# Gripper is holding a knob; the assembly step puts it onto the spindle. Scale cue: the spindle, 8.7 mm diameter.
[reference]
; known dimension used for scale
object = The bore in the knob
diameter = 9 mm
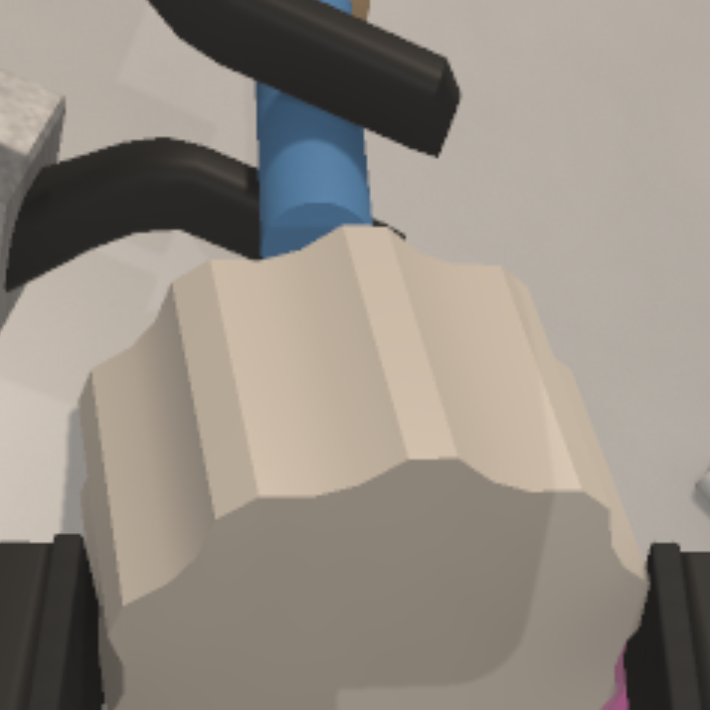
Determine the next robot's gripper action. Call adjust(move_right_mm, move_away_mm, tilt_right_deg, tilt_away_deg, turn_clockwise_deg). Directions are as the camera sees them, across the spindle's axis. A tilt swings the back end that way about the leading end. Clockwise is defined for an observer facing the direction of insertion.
adjust(0.2, 5.7, -7, 0, 0)

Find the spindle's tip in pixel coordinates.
(318, 252)

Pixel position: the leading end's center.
(328, 446)

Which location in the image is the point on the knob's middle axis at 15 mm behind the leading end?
(372, 626)

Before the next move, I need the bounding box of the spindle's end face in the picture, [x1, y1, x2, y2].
[261, 202, 375, 299]

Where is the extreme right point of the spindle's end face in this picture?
(375, 249)

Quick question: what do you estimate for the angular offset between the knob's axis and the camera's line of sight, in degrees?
44°

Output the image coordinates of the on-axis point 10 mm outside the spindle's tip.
(324, 341)

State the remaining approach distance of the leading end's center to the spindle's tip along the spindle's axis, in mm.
26.5 mm

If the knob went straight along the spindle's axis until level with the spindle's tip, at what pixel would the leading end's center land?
(311, 185)

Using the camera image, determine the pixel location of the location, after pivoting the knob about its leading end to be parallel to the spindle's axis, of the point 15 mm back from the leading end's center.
(340, 630)
